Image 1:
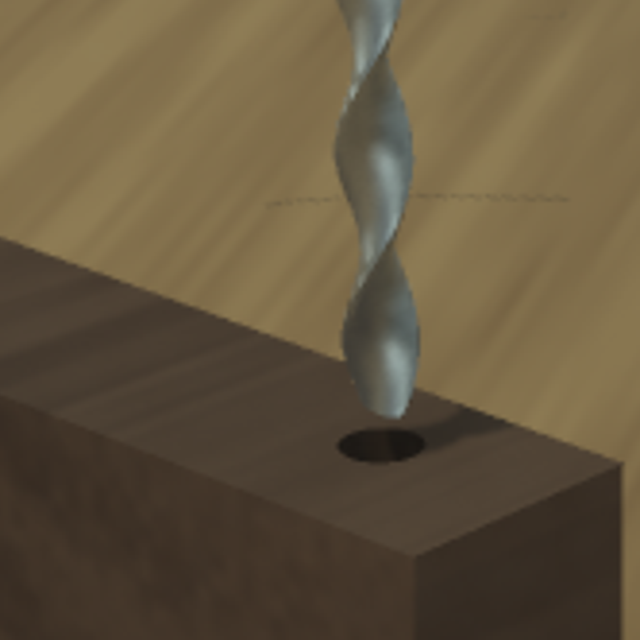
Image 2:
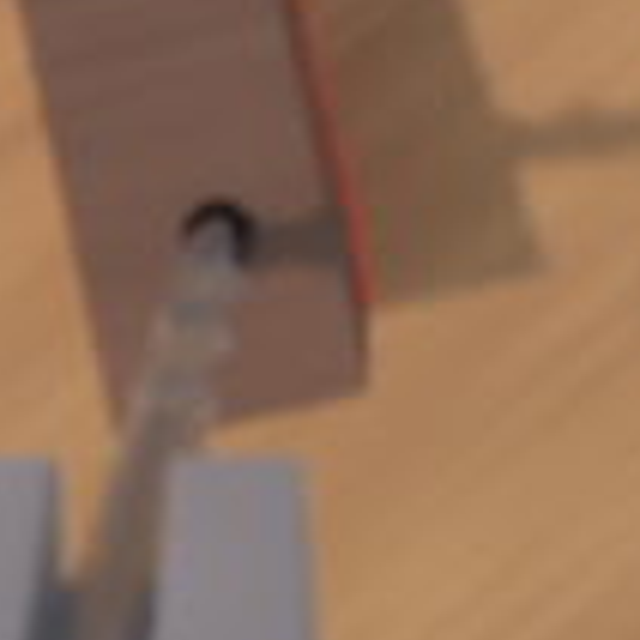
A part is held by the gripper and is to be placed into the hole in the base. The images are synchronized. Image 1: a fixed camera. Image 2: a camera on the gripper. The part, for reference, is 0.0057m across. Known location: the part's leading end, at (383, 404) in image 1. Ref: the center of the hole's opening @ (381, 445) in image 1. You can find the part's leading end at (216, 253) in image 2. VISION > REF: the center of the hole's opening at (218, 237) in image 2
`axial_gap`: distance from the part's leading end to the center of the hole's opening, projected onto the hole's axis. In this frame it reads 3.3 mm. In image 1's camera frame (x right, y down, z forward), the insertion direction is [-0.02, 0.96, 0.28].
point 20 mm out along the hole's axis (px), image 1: (379, 187)
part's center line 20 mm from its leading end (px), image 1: (373, 144)
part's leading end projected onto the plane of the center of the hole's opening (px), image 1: (383, 446)
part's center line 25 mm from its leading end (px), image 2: (189, 351)

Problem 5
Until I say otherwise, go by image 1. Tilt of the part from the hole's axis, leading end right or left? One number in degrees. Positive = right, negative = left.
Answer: 2
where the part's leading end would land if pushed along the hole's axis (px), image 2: (218, 241)
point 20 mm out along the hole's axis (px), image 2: (203, 315)

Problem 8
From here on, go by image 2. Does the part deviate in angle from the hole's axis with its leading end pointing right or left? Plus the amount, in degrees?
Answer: 1 degree right
